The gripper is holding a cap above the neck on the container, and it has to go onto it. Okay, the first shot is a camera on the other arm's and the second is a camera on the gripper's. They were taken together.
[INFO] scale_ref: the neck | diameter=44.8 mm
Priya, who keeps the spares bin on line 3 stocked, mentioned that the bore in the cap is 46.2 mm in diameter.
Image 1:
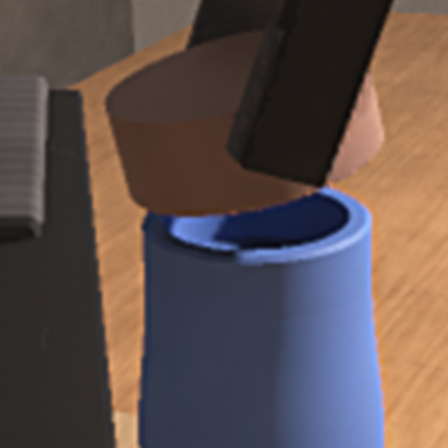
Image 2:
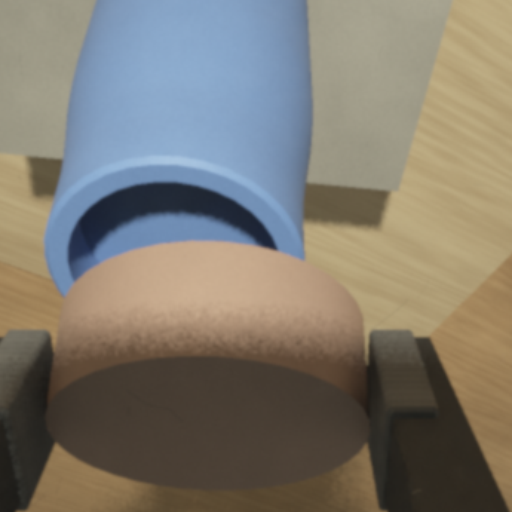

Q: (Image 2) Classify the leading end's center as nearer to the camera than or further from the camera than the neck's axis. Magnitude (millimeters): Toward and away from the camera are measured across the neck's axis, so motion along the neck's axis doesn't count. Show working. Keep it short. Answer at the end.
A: Image 2: leading end at (214, 333), neck at (175, 270)
Image 1: leading end at (254, 161), neck at (255, 215)
Let g be the gap along the axis, d the offset away from image 2's camera, and s the offset to the right in image 2
s ≈ 7.4 mm
In image 2 it looks 9.2 mm out along the axis: 0.68 g + 0.73 d - 0.03 s = 9.2
In image 1 it looks 10.2 mm out along the axis: 0.94 g - 0.01 d - 0.35 s = 10.2
Solving: g = 13.6 mm, d = 0.2 mm
Answer: further, 0.2 mm
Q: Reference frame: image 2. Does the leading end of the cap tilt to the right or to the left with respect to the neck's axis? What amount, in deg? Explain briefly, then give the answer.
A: Leading end at (214, 333)
10 mm back along its center line: (211, 387)
If it were straight, that would be at (211, 380)
The difference has a component of 1.8 px to the right
At about 6.42 px/mm, that's 1.8 / 6.42 = 0.3 mm
Its back end leans asin(0.3 / 10) = 2° that way, so its leading end points to the left
Answer: left, 2°
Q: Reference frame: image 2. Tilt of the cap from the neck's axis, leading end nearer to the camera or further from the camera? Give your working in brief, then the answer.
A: If it were straight, the cap would be seen about 47° from end-on
It's seen about 59° from end-on
Its back end leans 59 - 47 = 12° further from the camera, so its leading end points nearer to the camera
Answer: nearer
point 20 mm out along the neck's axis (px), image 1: (253, 117)
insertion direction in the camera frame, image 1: [0.06, 0.94, 0.33]
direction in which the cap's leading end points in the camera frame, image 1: [0.26, 0.91, 0.33]
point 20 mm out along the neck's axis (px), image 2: (165, 357)
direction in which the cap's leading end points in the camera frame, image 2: [0.00, -0.89, 0.46]
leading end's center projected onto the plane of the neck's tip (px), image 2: (218, 276)
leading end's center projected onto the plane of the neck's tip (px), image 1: (255, 229)
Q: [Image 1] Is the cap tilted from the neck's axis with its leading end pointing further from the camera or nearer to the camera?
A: further
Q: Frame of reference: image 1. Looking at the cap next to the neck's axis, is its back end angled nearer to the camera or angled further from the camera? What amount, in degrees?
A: nearer, 2°
